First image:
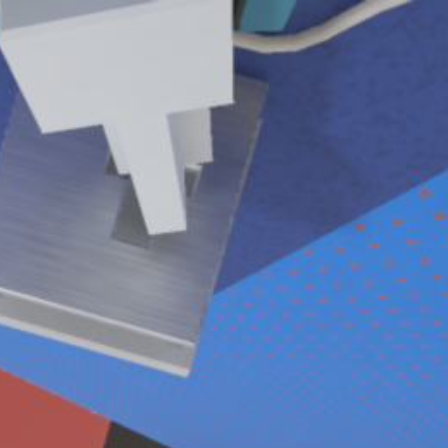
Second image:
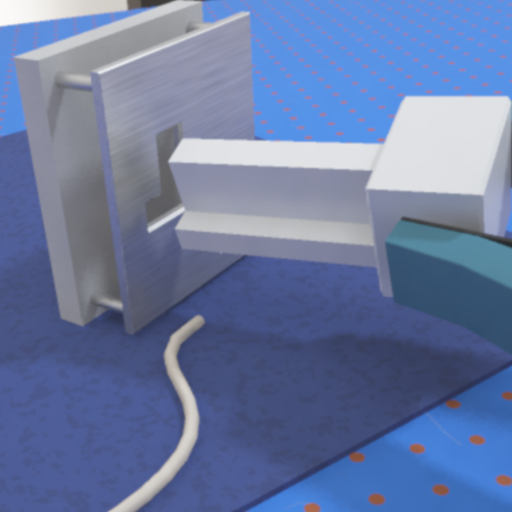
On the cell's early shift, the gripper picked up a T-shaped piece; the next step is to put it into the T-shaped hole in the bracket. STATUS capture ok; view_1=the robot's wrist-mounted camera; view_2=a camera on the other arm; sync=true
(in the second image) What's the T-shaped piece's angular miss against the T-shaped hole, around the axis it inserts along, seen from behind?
18 degrees counterclockwise

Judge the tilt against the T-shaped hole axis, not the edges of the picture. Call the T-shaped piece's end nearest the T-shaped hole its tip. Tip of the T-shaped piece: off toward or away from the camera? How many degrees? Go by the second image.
Toward, 8°

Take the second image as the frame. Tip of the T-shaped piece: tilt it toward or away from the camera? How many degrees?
Away, 8°

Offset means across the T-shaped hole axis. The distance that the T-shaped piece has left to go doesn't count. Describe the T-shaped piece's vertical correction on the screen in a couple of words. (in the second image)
Move it up

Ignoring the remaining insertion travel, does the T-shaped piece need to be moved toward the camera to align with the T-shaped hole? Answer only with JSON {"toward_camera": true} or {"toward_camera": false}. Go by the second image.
{"toward_camera": false}

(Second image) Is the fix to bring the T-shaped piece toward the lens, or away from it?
Away from the lens, 6 mm.

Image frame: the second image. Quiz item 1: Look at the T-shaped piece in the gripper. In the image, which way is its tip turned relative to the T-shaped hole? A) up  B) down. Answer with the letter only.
B
